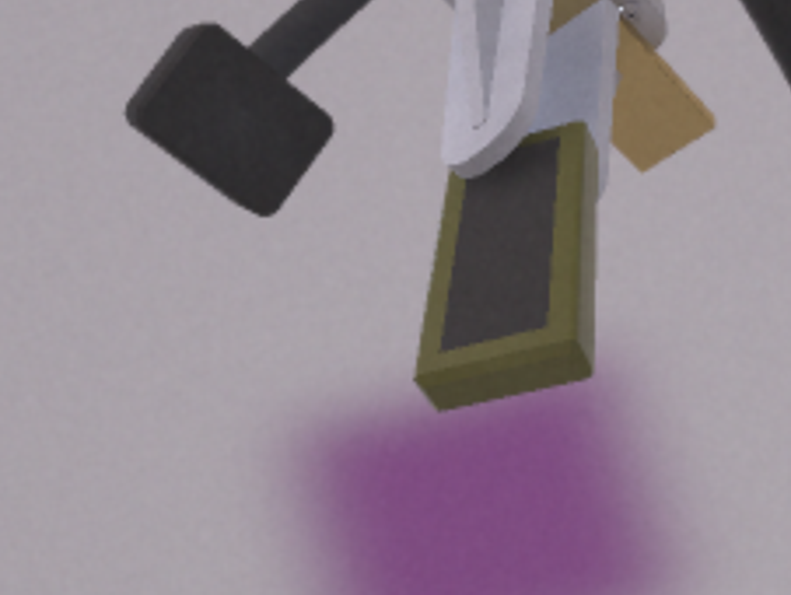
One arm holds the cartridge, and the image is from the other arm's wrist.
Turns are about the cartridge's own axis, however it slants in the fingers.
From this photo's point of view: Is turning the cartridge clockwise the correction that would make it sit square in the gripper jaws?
no

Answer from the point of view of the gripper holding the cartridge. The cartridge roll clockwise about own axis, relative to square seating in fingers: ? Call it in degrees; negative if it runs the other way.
-20.0

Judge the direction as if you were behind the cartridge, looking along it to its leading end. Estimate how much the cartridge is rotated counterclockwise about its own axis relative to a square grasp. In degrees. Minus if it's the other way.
+20.0

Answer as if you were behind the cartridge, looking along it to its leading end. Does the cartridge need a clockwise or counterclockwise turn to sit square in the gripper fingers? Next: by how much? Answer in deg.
20.0° clockwise
